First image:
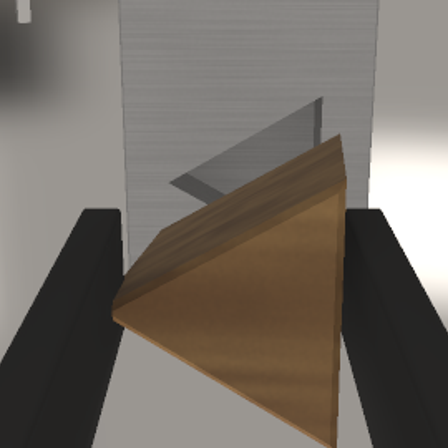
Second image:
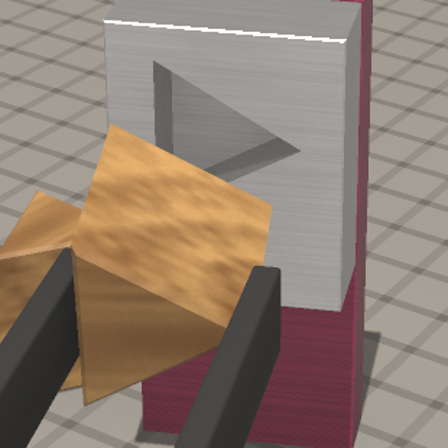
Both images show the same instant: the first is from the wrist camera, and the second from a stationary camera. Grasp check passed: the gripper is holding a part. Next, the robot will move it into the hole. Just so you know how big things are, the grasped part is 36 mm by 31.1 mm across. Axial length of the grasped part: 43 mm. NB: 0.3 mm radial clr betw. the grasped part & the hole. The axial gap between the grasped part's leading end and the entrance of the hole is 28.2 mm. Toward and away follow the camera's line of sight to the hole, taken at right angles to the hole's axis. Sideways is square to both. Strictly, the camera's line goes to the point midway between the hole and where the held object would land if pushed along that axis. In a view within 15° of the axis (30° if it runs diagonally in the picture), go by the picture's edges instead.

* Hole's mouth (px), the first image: (269, 182)
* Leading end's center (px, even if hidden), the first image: (277, 232)
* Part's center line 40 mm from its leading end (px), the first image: (259, 311)
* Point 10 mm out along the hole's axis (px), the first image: (271, 196)
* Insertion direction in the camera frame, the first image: [0.00, -0.29, 0.96]
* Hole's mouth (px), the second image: (203, 142)
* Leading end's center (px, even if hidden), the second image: (168, 199)
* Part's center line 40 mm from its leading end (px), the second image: (137, 322)
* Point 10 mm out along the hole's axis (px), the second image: (192, 163)
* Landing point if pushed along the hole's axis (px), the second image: (202, 137)
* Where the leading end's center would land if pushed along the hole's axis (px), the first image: (270, 188)

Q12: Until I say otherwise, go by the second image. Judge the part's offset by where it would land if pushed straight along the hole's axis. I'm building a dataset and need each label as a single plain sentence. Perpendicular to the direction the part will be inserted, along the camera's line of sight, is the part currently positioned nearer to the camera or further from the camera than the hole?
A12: It is positioned nearer to the camera.

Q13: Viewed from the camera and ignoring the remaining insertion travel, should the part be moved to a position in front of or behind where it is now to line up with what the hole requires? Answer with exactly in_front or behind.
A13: behind

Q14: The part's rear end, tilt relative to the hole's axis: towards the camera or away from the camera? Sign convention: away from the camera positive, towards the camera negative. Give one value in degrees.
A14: 1

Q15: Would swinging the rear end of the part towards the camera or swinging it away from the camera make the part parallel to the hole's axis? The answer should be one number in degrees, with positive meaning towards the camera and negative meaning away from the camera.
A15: 1

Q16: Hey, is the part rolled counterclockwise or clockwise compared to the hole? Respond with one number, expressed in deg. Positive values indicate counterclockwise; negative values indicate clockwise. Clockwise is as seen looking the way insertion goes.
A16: 0

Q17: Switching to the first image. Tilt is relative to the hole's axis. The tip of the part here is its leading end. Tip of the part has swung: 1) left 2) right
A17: 2
